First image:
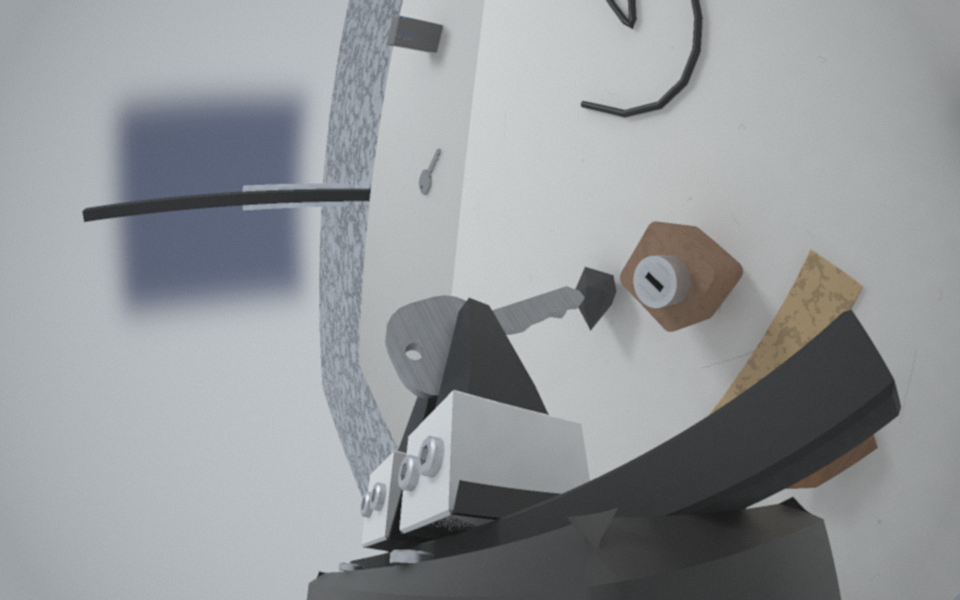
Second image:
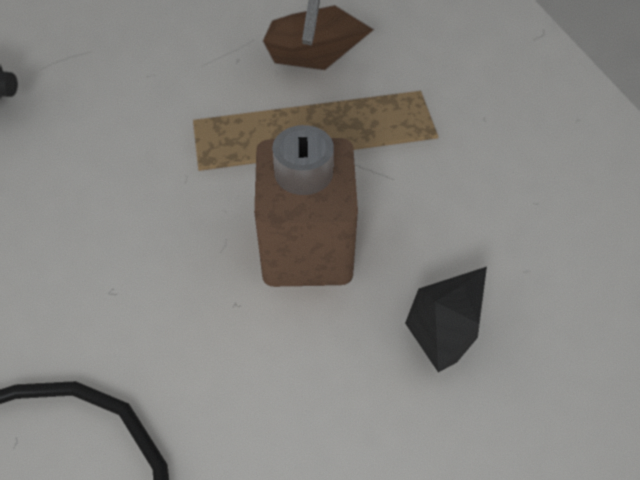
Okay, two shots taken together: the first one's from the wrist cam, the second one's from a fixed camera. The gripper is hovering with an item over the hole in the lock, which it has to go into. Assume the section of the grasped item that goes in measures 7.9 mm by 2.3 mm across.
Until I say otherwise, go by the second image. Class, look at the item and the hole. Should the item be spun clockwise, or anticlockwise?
anticlockwise
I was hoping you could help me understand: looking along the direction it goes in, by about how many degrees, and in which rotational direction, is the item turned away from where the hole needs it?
11° clockwise
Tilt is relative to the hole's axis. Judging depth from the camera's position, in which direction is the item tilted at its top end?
Away from the camera's position
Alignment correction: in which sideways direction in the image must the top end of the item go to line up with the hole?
Left
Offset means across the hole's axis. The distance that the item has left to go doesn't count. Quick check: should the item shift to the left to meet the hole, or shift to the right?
It should shift to the left.
